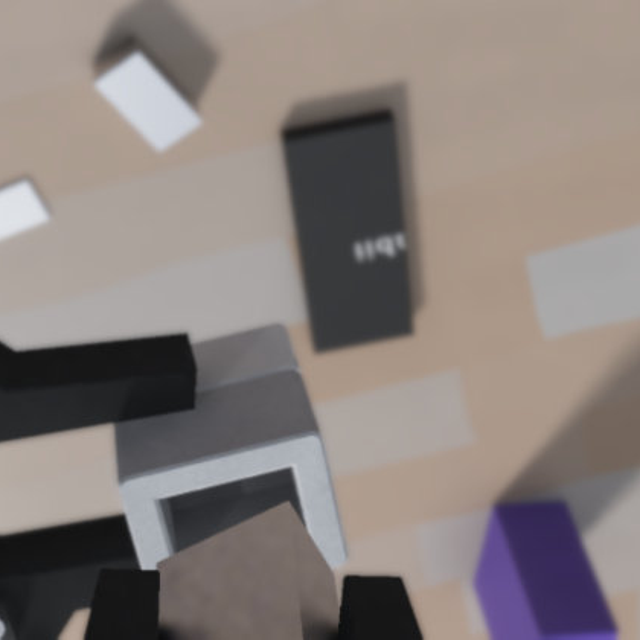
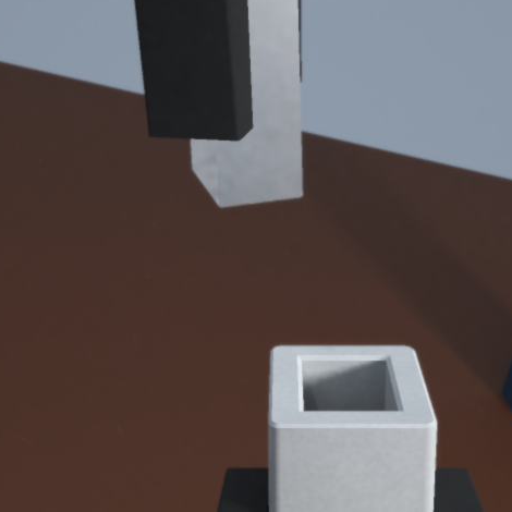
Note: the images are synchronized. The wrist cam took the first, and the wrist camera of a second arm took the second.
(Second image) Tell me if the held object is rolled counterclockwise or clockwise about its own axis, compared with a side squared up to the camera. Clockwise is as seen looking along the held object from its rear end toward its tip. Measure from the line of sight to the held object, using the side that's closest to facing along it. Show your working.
Across its tip, its midline runs from [205, 189] to [284, 179]
Square to the camera, that would run from [204, 186] to [286, 182]
So it's rolled about 14° counterclockwise
Final answer: counterclockwise
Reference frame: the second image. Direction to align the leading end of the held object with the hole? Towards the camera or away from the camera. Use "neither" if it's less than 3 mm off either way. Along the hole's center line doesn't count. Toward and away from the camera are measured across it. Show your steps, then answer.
The second image: tip at [245, 184], hole at [347, 381]
The first image: tip at [245, 567], hole at [236, 524]
Let g be the gap along the axis, d the offset away from the second image's camera, and s the offset to the right in the second image
s ≈ -13.0 mm
In the second image it looks 23.7 mm out along the axis: 0.91 g + 0.41 d + 0.02 s = 23.7
In the first image it looks 0.1 mm across the axis (right is positive): 1.0 d + 0.03 s = 0.1
Solving: g = 26.1 mm, d = 0.5 mm
Final answer: neither
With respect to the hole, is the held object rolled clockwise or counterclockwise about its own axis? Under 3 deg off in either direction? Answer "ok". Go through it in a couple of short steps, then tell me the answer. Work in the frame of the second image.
Across its tip, its midline runs from [205, 189] to [284, 179]
Matched to the hole, that would run from [204, 185] to [286, 183]
So it's rolled about 16° counterclockwise
Final answer: counterclockwise
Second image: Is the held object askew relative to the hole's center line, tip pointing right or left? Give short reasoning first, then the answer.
Tip at [245, 184]
10 mm back along its center line: [241, 105]
If it were straight, that would be at [244, 104]
The difference has a component of 2.3 px left
At about 8.28 px/mm, that's 2.3 / 8.28 = 0.3 mm
Its rear end leans asin(0.3 / 10) = 2° that way, so its tip points right
Final answer: right
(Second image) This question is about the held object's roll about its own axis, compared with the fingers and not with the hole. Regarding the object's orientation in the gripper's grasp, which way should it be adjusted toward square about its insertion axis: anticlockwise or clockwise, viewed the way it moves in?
Clockwise
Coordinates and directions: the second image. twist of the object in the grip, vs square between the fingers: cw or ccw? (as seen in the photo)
ccw
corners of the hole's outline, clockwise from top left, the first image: [158, 501], [293, 468], [311, 546], [180, 578]
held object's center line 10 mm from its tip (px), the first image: [249, 629]
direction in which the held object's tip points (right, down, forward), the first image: [-0.02, -0.39, 0.92]
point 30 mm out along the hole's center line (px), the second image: [351, 154]
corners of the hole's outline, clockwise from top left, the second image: [301, 356], [386, 356], [398, 409], [303, 409]
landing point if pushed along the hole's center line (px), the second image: [247, 379]
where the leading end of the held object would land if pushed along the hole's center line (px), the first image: [218, 433]
